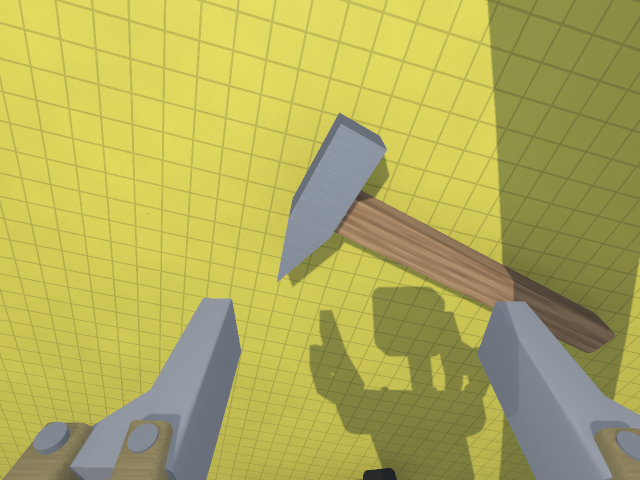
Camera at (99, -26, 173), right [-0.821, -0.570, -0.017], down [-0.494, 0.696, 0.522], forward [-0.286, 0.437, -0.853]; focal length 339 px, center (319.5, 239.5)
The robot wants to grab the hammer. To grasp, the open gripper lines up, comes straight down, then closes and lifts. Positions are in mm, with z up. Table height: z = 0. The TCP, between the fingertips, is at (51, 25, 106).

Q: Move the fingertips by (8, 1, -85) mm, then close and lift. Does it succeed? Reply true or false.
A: true

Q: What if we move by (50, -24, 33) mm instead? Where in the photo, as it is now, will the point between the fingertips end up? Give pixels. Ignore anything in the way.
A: (178, 242)

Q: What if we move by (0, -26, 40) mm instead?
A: (499, 436)

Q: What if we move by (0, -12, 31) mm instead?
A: (416, 417)

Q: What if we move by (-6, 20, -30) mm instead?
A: (333, 305)
